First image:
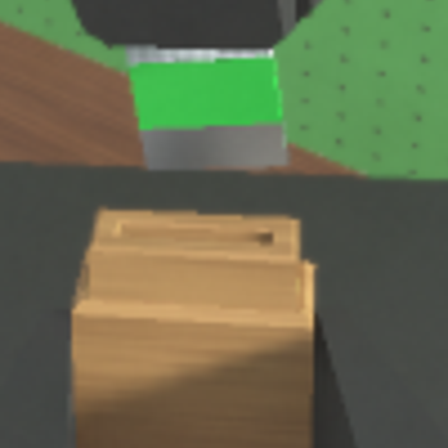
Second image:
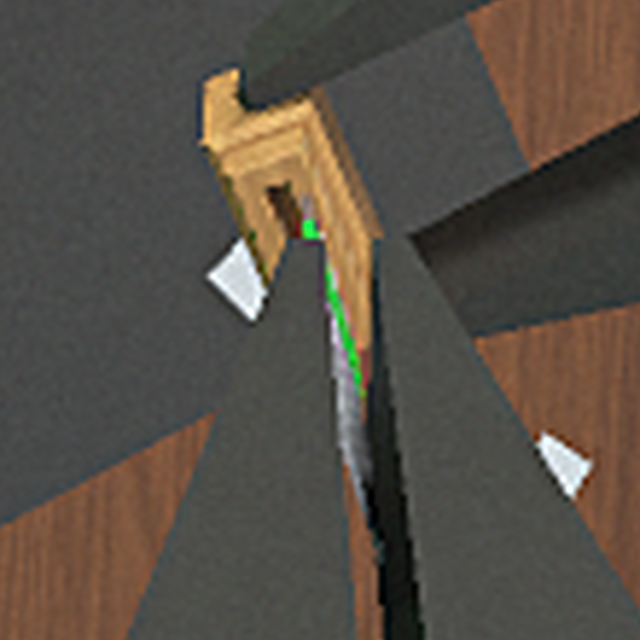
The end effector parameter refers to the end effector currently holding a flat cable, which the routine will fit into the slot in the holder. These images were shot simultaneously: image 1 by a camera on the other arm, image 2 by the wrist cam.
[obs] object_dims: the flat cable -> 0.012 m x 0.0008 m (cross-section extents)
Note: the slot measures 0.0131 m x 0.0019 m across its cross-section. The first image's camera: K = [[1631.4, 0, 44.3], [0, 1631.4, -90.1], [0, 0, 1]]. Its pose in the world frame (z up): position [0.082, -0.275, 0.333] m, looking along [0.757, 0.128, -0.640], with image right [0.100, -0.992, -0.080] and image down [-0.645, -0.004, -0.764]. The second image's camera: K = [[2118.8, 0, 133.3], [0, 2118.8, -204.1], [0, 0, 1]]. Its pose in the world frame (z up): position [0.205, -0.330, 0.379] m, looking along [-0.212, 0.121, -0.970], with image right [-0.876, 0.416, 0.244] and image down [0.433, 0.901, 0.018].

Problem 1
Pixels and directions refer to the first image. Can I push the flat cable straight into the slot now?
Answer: Not yet. Tilt the flat cable's back end 8° right, pivoting on its leading end. Twist it 5° counterclockwise, as seen from its back end. Shift the flat cable 2.1 mm left and 2.5 mm farther from the camera. Then push it straight in.
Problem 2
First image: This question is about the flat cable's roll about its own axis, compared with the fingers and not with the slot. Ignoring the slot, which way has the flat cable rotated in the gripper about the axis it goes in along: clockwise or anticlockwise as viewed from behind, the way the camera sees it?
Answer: anticlockwise
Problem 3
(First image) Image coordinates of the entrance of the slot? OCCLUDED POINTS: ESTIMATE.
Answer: [194, 231]
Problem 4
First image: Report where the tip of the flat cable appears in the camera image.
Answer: [217, 166]
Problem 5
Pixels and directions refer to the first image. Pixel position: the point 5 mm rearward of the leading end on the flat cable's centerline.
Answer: [208, 113]
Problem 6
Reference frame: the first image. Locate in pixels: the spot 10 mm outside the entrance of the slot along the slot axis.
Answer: [193, 130]
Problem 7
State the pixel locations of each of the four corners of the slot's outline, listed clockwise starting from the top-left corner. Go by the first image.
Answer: [120, 222], [270, 229], [269, 241], [118, 233]
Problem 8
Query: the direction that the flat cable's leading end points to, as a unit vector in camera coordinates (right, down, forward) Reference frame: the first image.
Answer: [0.18, 0.93, 0.32]
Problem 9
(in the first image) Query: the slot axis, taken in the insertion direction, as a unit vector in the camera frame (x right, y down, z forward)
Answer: [0.04, 0.93, 0.36]
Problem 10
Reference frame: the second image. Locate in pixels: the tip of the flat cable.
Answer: [326, 263]
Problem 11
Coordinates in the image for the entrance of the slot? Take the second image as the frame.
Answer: [305, 260]
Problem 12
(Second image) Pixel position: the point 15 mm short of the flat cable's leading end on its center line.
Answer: [342, 372]
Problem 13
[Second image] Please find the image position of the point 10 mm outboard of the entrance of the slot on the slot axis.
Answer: [308, 310]
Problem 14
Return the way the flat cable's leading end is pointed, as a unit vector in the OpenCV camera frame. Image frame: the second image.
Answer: [0.01, -0.29, 0.96]
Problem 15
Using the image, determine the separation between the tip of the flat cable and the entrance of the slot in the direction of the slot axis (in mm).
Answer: 8.0
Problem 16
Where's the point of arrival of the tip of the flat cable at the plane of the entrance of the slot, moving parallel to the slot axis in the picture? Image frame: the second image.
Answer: [322, 225]
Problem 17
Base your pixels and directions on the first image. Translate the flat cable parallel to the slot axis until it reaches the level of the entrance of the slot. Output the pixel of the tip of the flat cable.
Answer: [218, 248]
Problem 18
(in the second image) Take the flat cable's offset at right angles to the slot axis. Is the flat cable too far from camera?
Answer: No
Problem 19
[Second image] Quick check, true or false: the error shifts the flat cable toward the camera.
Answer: True
